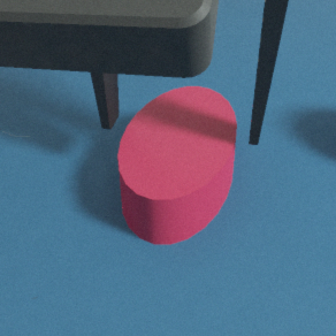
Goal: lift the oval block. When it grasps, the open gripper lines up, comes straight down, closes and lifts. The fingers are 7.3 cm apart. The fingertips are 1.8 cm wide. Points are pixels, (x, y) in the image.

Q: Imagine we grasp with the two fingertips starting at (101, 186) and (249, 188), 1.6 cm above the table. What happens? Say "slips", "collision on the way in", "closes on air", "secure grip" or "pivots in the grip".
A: secure grip
